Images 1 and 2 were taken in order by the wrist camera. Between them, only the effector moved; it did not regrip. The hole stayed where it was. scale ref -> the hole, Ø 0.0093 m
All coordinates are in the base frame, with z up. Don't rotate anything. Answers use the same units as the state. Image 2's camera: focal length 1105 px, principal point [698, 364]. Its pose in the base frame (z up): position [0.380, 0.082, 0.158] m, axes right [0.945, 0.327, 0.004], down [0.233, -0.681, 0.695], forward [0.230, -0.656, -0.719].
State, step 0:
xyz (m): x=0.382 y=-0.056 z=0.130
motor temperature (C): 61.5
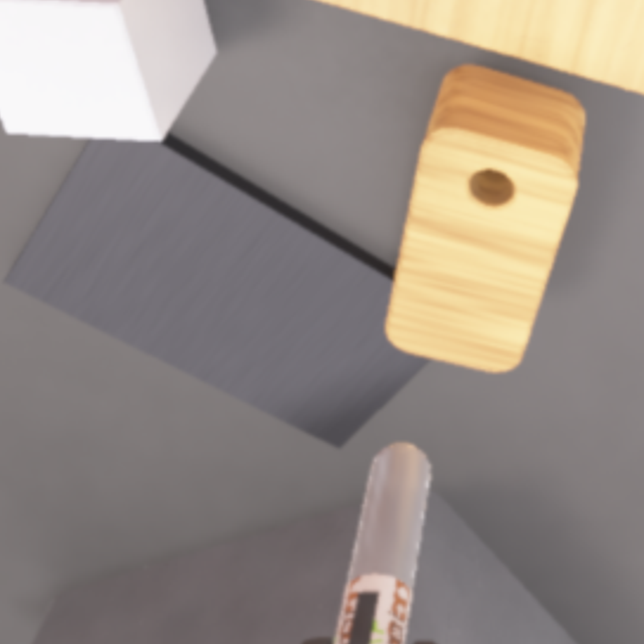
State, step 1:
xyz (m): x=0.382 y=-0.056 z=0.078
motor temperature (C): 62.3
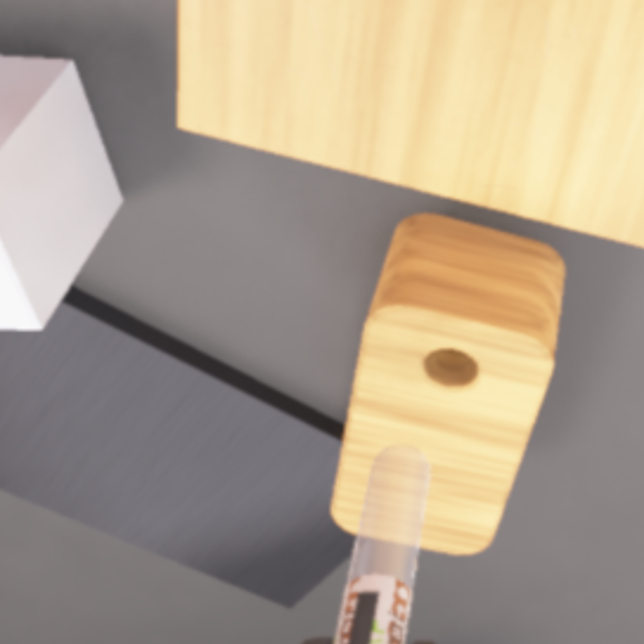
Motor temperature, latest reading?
62.3 C
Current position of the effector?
x=0.382 y=-0.056 z=0.078
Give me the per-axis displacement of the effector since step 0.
x=0.000 y=0.000 z=-0.052
